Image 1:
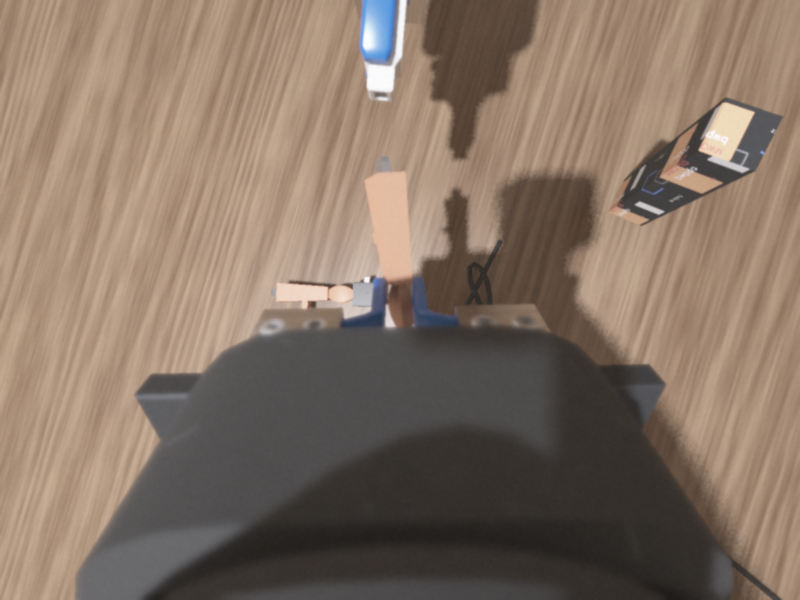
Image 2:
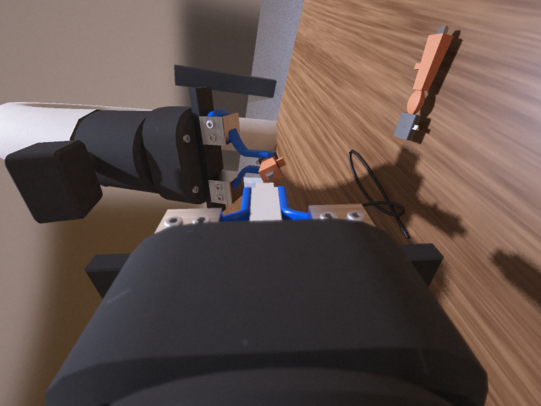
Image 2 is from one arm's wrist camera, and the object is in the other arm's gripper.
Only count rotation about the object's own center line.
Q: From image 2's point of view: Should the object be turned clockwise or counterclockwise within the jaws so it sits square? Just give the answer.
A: clockwise

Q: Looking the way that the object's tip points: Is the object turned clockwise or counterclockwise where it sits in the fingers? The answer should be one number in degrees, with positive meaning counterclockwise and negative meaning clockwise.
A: -24

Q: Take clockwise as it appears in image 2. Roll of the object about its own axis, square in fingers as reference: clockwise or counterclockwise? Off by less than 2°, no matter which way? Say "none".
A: counterclockwise

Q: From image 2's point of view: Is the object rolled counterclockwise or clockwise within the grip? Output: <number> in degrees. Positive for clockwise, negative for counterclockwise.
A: -24

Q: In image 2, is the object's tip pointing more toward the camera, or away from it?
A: toward
